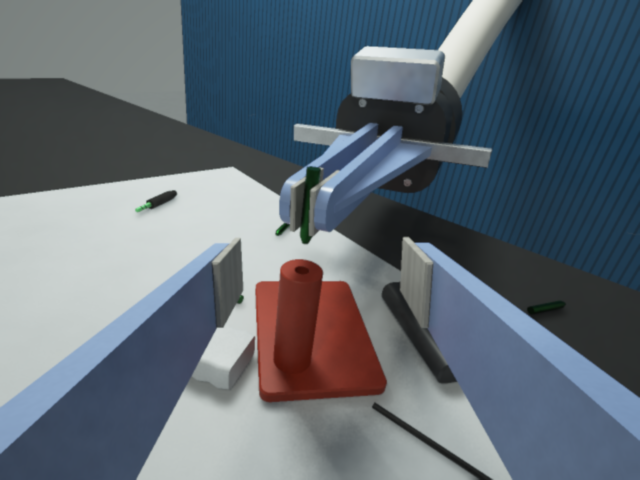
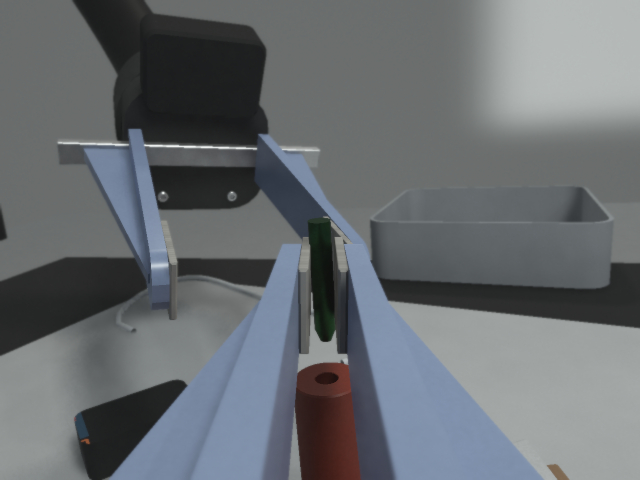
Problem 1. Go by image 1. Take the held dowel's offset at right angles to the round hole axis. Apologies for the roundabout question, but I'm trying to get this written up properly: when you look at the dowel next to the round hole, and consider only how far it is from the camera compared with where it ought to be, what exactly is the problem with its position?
It's too far from the camera

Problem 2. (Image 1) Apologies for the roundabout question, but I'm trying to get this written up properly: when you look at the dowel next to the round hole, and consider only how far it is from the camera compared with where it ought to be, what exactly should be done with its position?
Move it closer to the camera

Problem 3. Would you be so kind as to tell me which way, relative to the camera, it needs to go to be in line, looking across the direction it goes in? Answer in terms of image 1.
Toward the camera

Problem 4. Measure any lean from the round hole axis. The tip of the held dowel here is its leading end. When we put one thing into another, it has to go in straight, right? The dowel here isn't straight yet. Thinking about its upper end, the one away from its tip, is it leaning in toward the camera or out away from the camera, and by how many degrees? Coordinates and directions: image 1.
Out away from the camera, 3 degrees.
